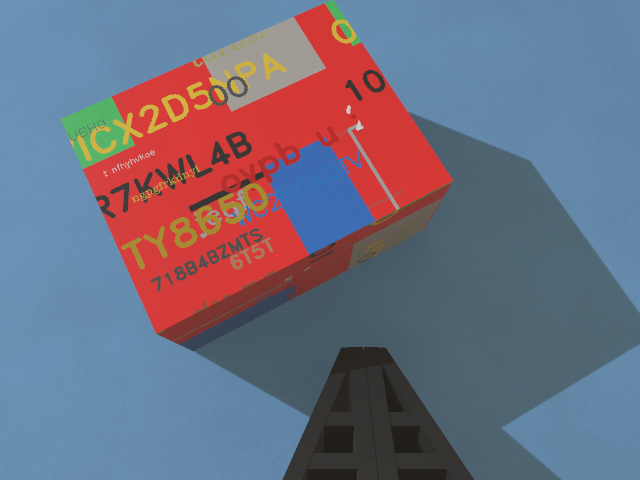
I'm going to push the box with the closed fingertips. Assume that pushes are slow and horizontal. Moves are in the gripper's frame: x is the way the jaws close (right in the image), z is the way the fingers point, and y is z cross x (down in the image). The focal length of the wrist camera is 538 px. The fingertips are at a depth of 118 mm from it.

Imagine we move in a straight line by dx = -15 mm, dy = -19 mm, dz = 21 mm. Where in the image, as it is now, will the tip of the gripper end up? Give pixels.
[295, 251]

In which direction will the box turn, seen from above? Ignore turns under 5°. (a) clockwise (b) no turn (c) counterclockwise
b
